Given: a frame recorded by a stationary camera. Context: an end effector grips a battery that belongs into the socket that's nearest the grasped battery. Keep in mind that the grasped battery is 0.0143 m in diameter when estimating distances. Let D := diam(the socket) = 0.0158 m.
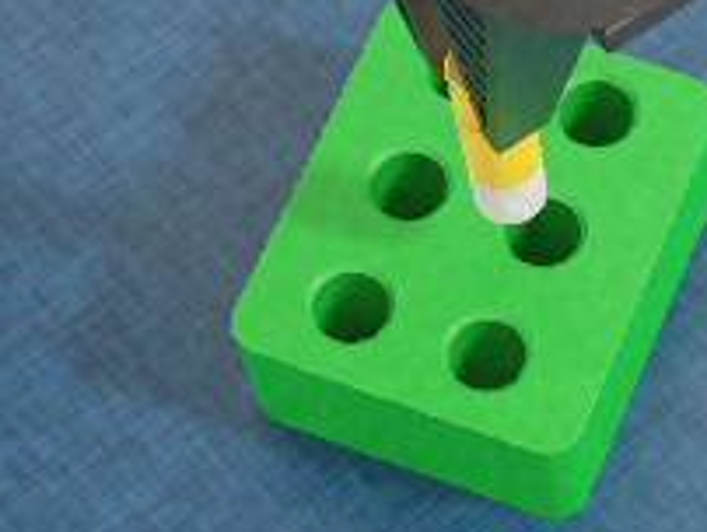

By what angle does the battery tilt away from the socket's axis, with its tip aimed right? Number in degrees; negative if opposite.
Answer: 2
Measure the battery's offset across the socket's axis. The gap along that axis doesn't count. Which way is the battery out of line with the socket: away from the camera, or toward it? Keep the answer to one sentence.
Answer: It is out of line toward the camera.
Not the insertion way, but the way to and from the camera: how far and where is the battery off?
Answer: 2.0 mm too close to the camera
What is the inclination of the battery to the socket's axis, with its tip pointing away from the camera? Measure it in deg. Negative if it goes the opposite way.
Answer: 2
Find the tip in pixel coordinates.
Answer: [510, 192]
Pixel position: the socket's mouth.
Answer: [542, 228]
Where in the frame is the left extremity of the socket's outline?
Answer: [503, 232]
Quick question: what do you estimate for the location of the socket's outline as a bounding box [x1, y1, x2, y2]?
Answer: [503, 194, 580, 263]
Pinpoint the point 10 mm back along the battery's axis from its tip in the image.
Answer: [505, 168]
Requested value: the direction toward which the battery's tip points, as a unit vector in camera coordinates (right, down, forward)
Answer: [0.02, 0.34, 0.94]
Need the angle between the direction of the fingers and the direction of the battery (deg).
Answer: 0°
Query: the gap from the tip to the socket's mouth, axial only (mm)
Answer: 20.4 mm
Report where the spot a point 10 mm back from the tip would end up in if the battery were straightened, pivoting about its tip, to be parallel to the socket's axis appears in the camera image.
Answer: [507, 167]
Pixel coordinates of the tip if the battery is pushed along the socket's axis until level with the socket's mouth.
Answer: [516, 240]
